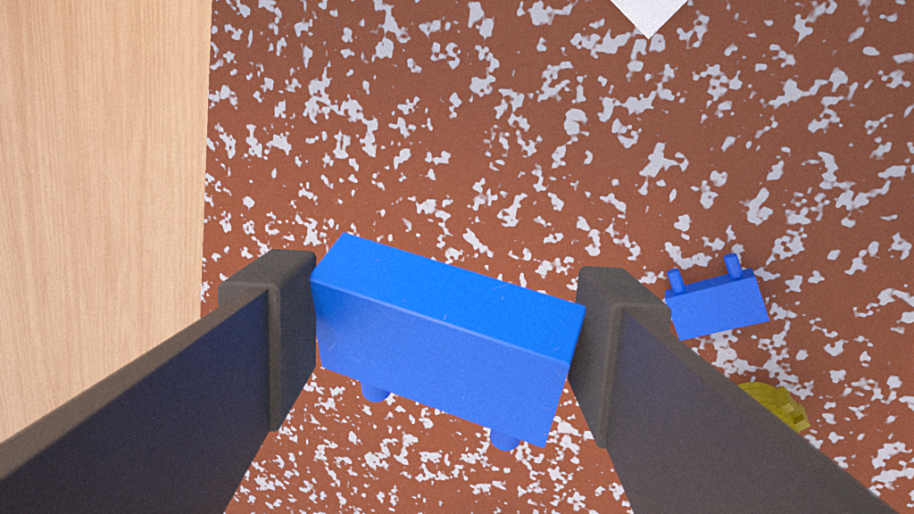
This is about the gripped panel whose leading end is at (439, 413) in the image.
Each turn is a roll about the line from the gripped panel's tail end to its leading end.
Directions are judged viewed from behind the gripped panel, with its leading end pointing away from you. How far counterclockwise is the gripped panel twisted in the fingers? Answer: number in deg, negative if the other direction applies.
-19
